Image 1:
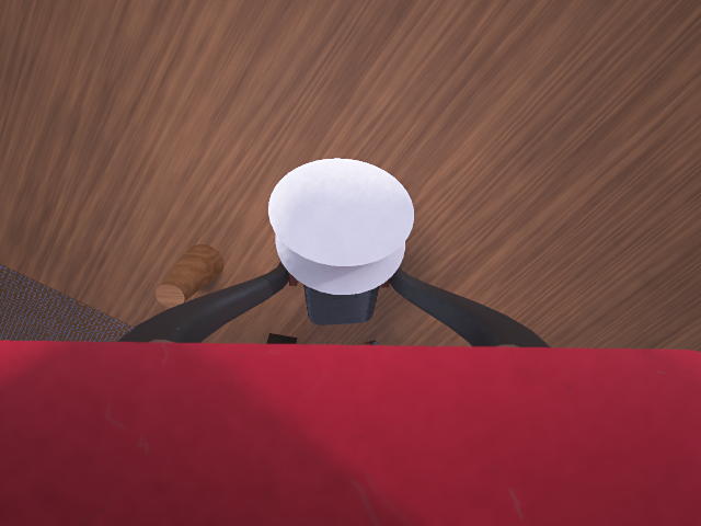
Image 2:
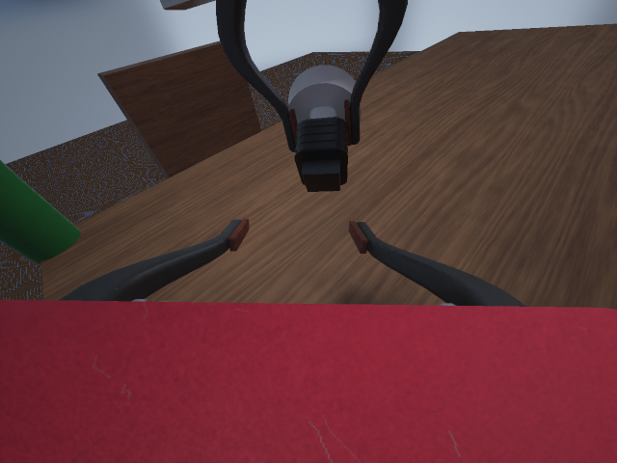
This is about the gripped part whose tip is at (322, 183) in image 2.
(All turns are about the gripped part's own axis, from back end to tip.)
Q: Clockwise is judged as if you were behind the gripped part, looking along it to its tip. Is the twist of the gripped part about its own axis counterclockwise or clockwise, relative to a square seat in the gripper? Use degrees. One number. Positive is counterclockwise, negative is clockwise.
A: 5
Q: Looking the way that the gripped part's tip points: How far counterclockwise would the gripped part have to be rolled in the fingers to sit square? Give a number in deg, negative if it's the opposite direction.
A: -5
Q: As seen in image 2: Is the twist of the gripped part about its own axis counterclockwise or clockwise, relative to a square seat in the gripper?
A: Clockwise
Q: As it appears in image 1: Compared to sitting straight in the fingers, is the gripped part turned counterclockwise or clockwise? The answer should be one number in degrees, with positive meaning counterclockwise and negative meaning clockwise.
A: 5
